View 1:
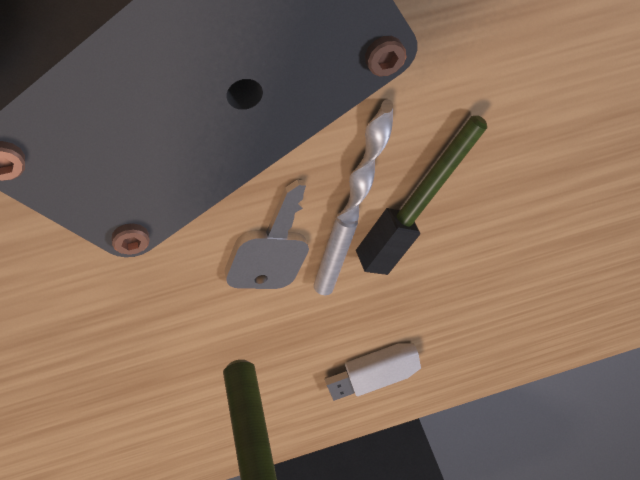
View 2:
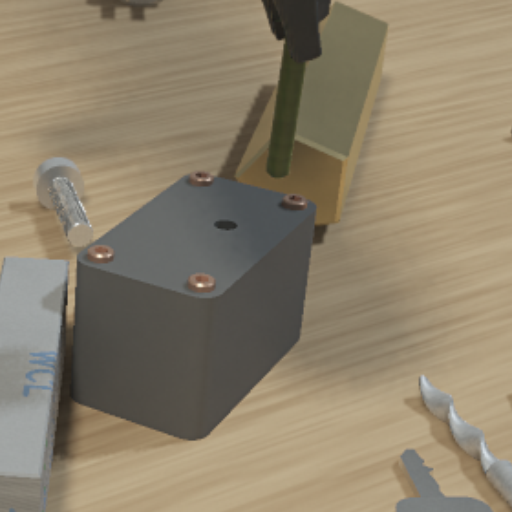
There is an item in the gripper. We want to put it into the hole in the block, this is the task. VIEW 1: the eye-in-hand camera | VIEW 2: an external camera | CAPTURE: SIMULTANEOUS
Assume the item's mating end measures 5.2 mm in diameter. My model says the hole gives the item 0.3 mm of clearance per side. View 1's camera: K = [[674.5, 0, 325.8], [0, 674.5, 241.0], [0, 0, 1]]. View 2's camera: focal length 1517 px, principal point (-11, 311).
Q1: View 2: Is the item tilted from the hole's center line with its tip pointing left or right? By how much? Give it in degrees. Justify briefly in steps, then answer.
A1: Tip at (276, 174)
20 mm back along its center line: (289, 93)
If it were straight, that would be at (286, 88)
The difference has a component of 2.8 px right
At about 4.76 px/mm, that's 2.8 / 4.76 = 0.6 mm
Its tail end leans asin(0.6 / 20) = 2° that way, so its tip points left
So: left, 2°
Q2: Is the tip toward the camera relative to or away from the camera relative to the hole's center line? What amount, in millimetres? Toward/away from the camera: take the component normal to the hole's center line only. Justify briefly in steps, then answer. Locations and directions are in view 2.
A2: View 2: tip at (276, 174), hole at (225, 225)
View 1: tip at (237, 364), hole at (244, 94)
Let g be the gap along the axis, d the offset away from view 2's camera, and s the offset to the right in view 2
s ≈ 10.5 mm
In view 2 it looks 12.0 mm out along the axis: 0.91 g + 0.42 d - 0.01 s = 12.0
In view 1 it looks 40.0 mm out along the axis: 0.61 g - 0.55 d + 0.57 s = 40.0
Solving: g = 27.7 mm, d = -31.1 mm
So: toward, 31.1 mm
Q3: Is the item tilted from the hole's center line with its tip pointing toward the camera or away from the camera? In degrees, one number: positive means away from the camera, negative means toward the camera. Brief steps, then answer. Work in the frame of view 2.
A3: Tip at (276, 174)
20 mm back along its center line: (289, 93)
If it were straight, that would be at (286, 88)
The difference has a component of 3.7 px toward the camera
At about 1.59 px/mm, that's 3.7 / 1.59 = 2.3 mm
Its tail end leans asin(2.3 / 20) = 7° that way, so its tip points away from the camera
So: 7
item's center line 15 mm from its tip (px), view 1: (254, 454)
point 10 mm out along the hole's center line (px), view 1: (258, 135)
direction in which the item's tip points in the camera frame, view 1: [-0.23, -0.80, 0.55]
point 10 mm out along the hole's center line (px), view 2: (229, 187)
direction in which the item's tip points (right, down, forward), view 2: [-0.02, 0.82, 0.58]
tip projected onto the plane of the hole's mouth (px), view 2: (264, 286)
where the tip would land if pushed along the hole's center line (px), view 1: (209, 240)
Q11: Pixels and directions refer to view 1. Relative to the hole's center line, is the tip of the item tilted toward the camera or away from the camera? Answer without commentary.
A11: toward
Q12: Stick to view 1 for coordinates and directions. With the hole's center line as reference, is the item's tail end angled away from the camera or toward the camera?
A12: away
